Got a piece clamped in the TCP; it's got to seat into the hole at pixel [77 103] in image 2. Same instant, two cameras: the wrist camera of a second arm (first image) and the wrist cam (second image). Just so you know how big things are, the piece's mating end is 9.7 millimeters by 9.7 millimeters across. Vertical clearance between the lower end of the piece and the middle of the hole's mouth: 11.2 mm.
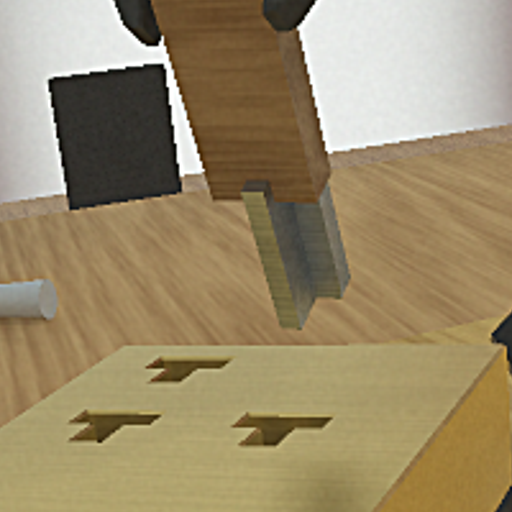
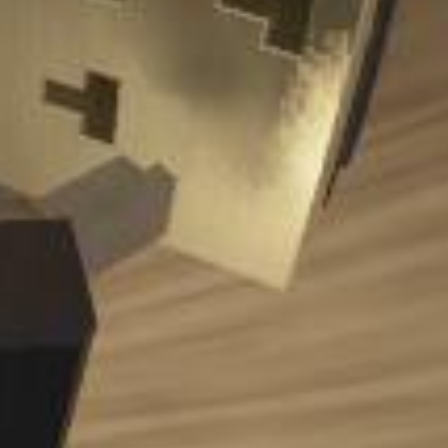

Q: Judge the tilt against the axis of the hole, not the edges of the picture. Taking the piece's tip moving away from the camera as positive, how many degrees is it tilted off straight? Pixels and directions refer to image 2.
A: -13°
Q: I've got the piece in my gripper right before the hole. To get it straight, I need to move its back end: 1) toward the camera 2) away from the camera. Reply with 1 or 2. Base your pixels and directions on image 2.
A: 1
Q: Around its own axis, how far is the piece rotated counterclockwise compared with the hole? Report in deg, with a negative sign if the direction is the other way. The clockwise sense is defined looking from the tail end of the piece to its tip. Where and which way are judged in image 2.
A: -3
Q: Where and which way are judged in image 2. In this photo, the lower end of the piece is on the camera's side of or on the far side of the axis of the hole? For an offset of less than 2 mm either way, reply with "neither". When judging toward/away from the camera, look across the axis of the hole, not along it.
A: camera's side
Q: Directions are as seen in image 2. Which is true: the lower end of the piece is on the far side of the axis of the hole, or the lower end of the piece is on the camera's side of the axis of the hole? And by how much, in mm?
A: 6 mm to the camera's side
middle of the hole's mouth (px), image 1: (274, 429)
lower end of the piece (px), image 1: (303, 304)
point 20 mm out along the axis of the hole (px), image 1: (255, 263)
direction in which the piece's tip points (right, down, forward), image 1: [0.22, 0.61, 0.76]
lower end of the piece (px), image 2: (147, 183)
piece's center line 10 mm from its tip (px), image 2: (86, 217)
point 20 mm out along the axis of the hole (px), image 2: (10, 189)
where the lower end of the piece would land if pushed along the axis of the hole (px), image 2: (178, 133)
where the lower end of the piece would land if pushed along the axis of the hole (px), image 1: (312, 389)
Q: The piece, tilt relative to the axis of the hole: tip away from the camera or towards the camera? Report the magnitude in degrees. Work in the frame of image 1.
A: 25 degrees away
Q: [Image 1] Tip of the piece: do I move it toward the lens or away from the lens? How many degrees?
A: Toward the lens, 25°
